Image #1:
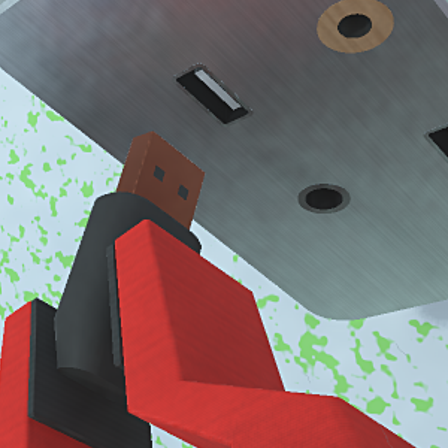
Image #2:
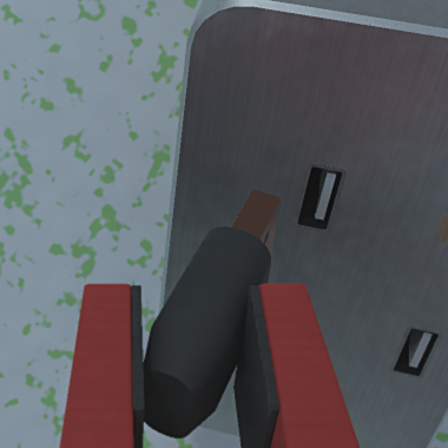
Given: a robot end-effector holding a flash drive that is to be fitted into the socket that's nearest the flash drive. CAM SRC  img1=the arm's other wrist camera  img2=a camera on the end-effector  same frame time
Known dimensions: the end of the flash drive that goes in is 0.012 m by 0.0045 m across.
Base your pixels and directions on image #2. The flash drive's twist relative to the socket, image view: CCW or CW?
CCW
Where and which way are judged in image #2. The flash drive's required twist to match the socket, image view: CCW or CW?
CW
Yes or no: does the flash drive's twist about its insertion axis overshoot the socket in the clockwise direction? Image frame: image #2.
No
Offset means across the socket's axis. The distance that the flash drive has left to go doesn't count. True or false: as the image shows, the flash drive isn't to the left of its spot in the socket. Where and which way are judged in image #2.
False
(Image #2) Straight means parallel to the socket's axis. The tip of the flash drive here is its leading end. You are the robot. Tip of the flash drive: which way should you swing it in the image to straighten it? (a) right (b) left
b
